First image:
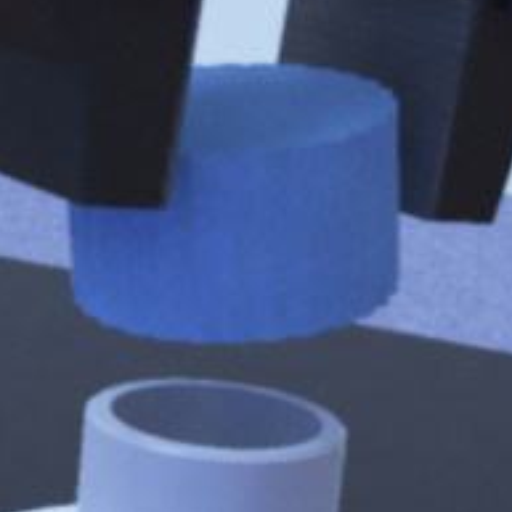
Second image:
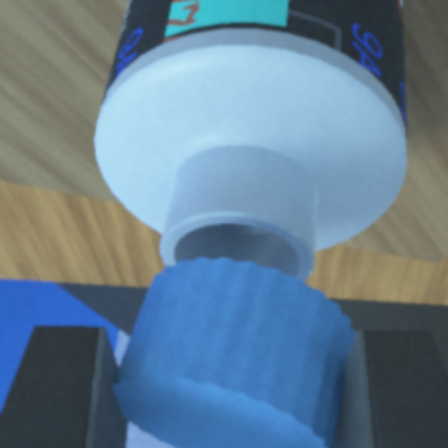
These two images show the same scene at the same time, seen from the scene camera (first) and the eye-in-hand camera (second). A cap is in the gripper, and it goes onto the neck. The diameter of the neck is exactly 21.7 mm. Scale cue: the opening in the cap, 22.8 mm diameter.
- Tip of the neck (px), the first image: (216, 415)
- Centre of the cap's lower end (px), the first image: (235, 284)
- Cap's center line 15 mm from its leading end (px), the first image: (230, 111)
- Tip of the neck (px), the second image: (236, 261)
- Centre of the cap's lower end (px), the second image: (249, 319)
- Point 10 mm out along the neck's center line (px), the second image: (229, 324)
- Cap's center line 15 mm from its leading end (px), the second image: (217, 426)
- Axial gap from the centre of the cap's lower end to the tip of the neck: 10 mm
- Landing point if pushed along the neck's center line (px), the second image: (256, 252)
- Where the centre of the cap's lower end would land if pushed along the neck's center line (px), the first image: (223, 403)
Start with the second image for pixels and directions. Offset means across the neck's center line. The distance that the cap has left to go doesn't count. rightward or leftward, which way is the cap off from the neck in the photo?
rightward
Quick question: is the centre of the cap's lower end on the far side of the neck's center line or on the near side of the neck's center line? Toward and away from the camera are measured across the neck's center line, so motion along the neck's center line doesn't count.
Near side
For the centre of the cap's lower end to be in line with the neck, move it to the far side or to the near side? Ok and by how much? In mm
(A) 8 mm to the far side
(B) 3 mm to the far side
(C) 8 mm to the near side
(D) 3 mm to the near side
B
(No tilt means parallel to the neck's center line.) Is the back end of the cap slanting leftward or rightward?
It slants leftward.
